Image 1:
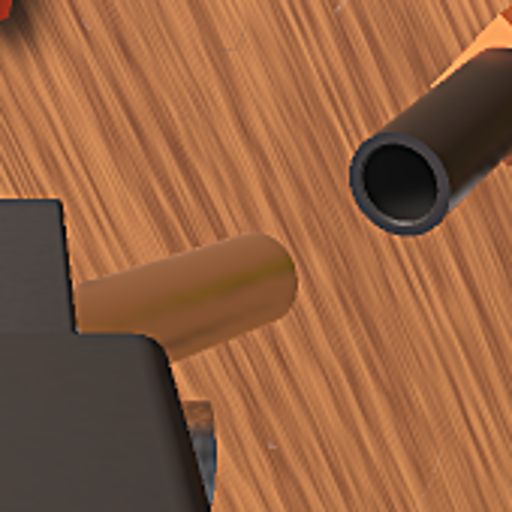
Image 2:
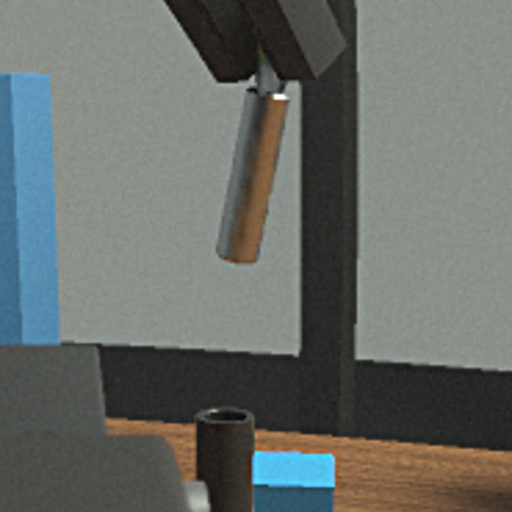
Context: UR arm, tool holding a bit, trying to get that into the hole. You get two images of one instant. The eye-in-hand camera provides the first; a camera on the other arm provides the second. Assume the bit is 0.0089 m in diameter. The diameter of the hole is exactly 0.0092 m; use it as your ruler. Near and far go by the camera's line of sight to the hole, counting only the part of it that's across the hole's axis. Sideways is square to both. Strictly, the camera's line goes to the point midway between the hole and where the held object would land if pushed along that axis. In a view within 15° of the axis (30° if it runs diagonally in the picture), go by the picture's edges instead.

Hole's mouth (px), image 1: [398, 184]
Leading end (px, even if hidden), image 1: [261, 276]
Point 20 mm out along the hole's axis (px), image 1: [322, 251]
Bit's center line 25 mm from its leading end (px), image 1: [110, 330]
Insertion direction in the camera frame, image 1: [0.60, -0.44, 0.66]
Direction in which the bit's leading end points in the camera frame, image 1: [0.64, -0.23, 0.73]
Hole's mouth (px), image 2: [225, 415]
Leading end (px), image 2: [236, 259]
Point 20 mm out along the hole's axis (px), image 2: [225, 322]
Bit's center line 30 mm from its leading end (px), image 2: [263, 115]
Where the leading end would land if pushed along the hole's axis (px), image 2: [235, 418]
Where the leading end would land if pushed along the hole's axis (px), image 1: [400, 159]
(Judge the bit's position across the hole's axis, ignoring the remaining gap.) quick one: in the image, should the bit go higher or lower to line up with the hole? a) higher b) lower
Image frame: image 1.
b
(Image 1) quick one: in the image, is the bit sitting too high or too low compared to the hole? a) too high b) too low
a
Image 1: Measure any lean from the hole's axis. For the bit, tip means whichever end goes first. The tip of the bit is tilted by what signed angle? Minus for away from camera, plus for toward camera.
-8°
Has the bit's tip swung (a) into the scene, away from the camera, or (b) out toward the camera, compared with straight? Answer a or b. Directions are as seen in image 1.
a
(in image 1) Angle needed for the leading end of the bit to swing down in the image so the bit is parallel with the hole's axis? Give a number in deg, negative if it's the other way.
-10
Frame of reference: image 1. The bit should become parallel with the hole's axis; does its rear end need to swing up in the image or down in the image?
Down
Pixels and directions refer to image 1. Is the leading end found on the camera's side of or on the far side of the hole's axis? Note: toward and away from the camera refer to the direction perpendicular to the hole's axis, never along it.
Camera's side
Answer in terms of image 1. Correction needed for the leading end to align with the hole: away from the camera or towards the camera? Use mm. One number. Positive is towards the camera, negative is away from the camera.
-2.4
